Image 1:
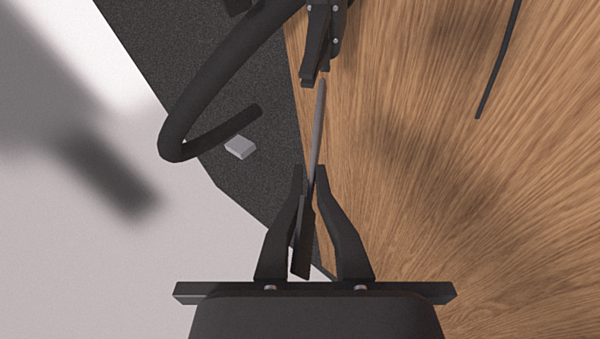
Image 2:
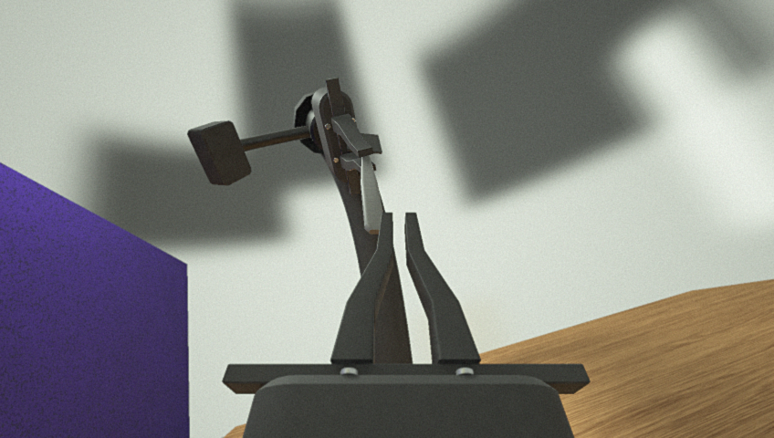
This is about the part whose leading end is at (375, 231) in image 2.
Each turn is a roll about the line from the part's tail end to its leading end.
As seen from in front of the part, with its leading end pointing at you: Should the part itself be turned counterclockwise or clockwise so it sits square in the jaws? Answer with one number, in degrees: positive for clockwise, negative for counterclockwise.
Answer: -15

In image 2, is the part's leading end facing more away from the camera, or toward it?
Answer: toward

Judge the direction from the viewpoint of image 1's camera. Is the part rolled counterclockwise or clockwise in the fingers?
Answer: counterclockwise

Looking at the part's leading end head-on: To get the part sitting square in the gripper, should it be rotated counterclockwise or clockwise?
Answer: counterclockwise
